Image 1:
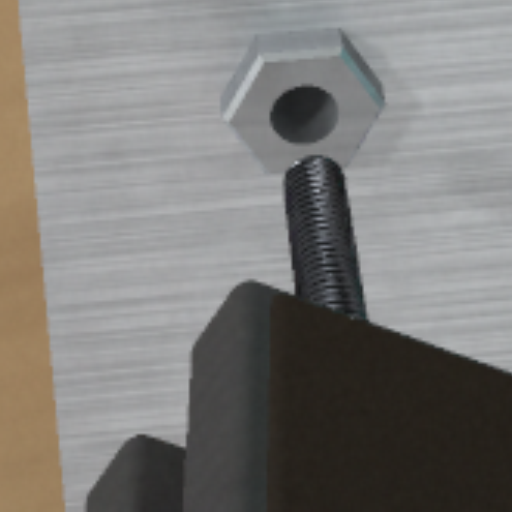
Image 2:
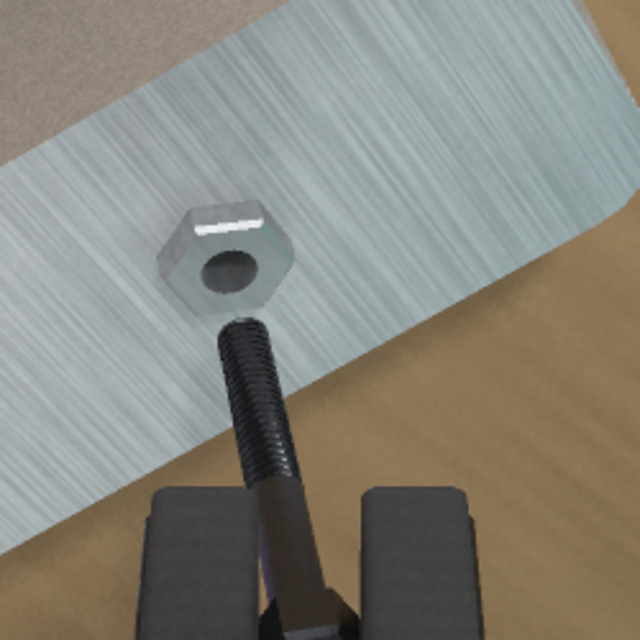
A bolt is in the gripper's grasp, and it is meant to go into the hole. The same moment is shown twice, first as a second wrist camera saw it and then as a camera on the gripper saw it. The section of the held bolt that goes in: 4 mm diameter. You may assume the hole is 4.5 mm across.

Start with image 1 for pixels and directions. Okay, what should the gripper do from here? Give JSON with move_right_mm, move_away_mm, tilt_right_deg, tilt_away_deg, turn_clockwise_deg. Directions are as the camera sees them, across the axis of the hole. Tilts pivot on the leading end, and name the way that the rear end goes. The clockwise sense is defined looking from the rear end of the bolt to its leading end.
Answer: {"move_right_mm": 0.0, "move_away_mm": 0.0, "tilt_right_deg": 0, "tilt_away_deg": 0, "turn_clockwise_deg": 0}
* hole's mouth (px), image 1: (304, 115)
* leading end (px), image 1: (313, 180)
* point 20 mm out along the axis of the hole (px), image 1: (335, 330)
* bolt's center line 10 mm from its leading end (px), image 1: (329, 289)
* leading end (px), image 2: (242, 335)
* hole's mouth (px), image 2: (229, 272)
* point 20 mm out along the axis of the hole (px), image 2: (273, 481)
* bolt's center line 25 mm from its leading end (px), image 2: (304, 630)
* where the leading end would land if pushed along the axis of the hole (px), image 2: (229, 272)
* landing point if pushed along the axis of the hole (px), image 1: (304, 115)
